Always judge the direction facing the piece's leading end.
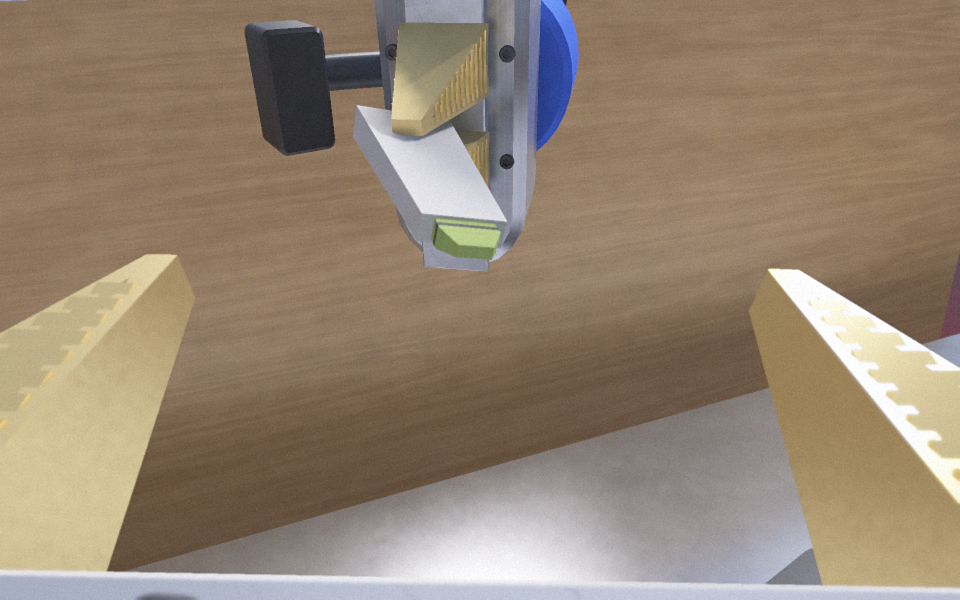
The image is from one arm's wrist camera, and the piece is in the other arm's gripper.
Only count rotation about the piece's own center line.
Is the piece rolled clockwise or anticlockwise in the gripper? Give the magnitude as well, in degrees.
13° clockwise
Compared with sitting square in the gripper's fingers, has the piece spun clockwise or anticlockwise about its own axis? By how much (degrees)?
13° clockwise
